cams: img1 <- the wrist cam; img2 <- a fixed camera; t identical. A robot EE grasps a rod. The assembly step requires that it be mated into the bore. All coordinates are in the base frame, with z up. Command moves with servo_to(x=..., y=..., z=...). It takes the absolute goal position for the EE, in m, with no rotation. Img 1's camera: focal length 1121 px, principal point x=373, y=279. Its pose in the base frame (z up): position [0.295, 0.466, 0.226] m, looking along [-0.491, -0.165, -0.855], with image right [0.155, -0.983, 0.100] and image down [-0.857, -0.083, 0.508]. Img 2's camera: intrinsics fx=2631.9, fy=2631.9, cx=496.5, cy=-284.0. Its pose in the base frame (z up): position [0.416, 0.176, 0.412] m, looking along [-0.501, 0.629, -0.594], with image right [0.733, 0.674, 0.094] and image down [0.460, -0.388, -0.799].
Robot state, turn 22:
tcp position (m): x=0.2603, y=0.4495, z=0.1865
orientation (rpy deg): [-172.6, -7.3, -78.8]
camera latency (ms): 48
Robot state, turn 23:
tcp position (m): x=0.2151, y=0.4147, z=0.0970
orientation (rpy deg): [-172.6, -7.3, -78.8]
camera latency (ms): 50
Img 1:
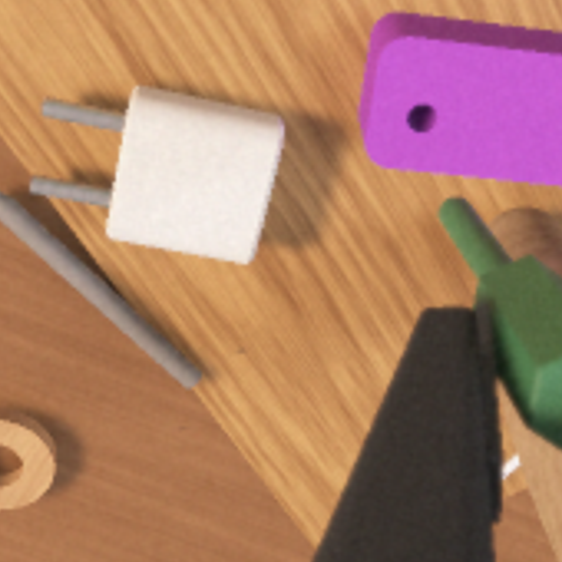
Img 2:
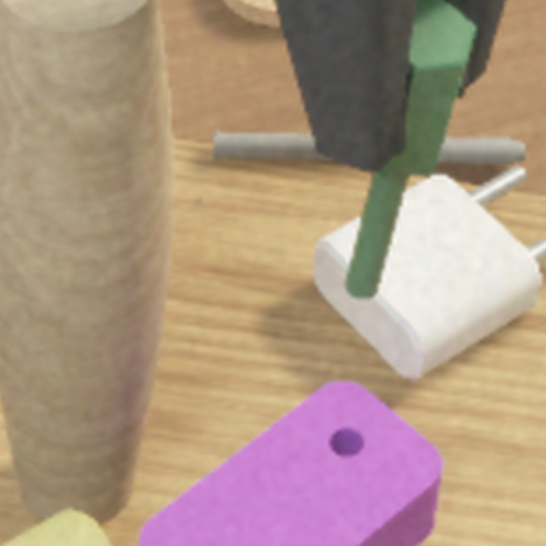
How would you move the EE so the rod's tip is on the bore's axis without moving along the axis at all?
servo_to(x=0.2151, y=0.4146, z=0.0970)
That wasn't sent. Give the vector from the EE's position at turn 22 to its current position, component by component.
x=-0.0452, y=-0.0348, z=-0.0895
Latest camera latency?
50 ms
